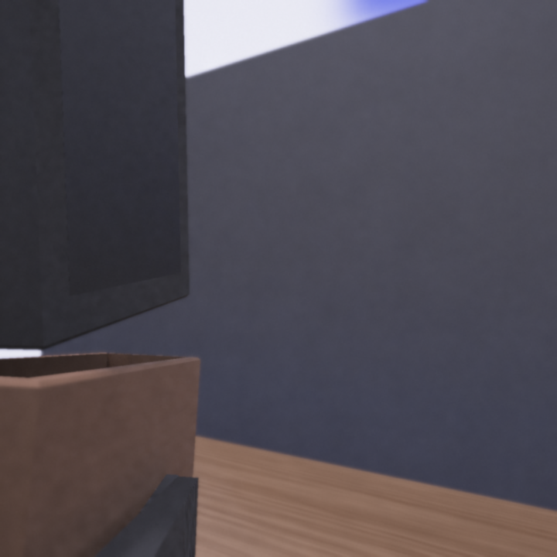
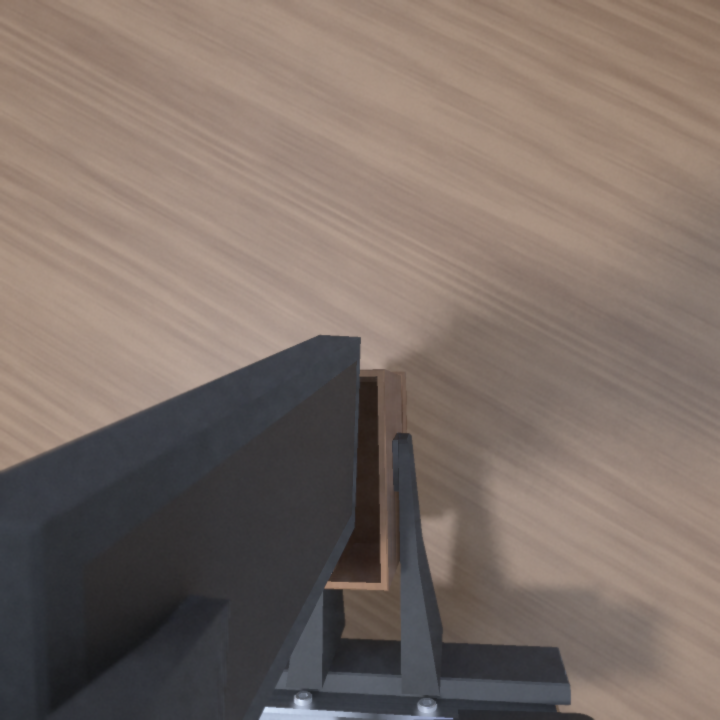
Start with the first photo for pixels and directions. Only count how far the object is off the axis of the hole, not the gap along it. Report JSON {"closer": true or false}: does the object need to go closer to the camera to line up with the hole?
{"closer": true}
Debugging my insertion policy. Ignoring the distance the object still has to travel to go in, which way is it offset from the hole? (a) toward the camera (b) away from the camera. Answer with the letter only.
b
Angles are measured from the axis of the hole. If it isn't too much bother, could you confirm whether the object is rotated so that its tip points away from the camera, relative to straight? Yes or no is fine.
Yes
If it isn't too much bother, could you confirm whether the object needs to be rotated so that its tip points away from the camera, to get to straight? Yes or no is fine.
No
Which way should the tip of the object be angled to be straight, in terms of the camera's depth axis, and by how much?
Toward the camera, 10°
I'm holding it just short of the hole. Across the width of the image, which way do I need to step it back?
To the left.
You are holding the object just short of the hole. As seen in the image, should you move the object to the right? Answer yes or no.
No
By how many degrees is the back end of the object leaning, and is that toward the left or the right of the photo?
7°, toward the left.
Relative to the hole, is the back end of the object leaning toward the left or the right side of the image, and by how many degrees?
Toward the left side, 7 degrees
